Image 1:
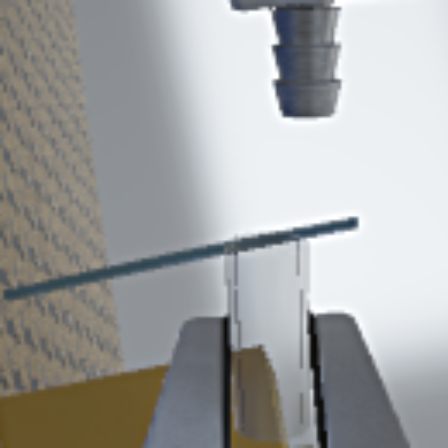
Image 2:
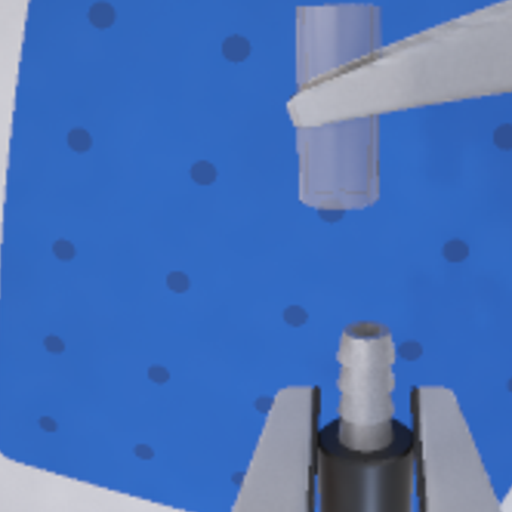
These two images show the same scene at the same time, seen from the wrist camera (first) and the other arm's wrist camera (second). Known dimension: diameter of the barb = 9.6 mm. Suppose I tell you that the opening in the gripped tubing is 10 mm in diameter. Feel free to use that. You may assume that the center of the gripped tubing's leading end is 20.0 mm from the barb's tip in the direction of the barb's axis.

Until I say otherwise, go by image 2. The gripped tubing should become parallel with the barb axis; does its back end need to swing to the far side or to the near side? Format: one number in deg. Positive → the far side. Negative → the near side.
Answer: 0

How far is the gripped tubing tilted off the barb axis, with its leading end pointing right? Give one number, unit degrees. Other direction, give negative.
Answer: 0

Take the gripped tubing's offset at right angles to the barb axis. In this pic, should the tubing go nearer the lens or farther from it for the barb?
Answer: Nearer

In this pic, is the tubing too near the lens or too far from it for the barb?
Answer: Too far

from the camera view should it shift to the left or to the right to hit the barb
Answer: to the right

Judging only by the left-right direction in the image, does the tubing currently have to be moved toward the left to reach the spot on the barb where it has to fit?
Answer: No
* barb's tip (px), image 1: (308, 114)
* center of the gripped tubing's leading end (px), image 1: (266, 242)
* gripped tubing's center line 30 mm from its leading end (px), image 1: (272, 417)
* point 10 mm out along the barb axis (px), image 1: (309, 183)
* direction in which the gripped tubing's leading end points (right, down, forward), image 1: [-0.04, -0.89, -0.46]
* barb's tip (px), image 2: (366, 330)
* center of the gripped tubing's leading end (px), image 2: (339, 199)
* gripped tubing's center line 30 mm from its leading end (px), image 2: (338, 11)
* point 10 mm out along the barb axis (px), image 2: (366, 272)
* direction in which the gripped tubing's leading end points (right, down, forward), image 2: [0.00, 0.86, 0.51]
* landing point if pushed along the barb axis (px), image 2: (340, 314)
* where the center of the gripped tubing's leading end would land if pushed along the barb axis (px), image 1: (261, 110)
